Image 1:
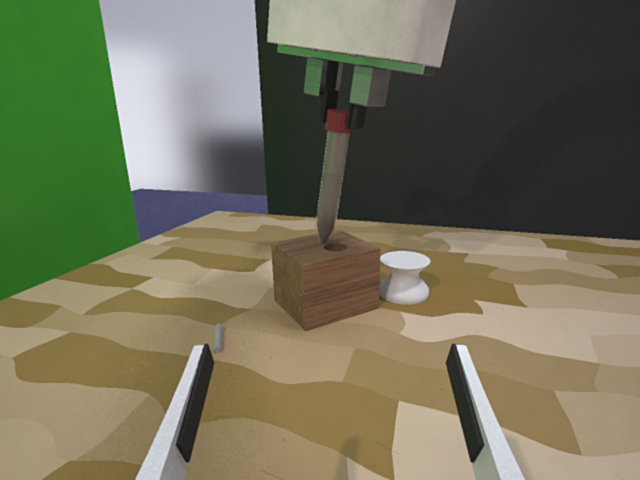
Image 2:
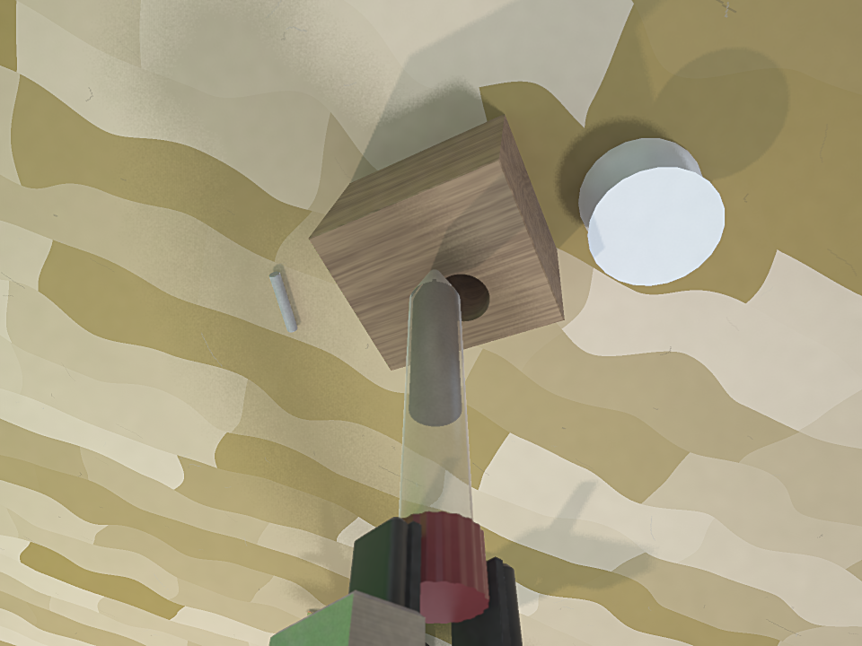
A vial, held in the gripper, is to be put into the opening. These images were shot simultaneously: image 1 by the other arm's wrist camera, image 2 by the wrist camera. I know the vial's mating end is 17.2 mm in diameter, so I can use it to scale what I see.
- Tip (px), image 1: (322, 243)
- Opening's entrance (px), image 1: (335, 247)
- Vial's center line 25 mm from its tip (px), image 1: (326, 217)
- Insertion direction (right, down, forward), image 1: [0.01, 0.95, 0.30]
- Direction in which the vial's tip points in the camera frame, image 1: [-0.13, 0.90, 0.41]
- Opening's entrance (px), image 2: (462, 298)
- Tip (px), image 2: (434, 274)
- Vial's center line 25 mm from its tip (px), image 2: (434, 320)
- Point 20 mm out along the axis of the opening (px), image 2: (456, 329)
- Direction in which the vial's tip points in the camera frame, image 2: [0.01, -0.66, 0.75]
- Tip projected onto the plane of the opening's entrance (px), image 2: (434, 273)
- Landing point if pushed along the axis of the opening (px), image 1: (323, 244)
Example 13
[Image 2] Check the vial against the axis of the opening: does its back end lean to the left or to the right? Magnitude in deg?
9 degrees right
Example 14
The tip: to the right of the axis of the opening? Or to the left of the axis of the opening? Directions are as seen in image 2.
Left
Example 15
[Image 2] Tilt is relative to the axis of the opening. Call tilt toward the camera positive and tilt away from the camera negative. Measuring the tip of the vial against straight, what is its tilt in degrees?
+6°
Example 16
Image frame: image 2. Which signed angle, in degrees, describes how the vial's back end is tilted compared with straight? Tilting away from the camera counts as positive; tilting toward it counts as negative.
+6°
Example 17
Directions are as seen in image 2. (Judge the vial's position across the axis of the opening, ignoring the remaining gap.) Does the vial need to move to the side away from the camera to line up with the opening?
Yes
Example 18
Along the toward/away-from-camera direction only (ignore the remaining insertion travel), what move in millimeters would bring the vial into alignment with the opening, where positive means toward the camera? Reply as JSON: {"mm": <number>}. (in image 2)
{"mm": -7.7}
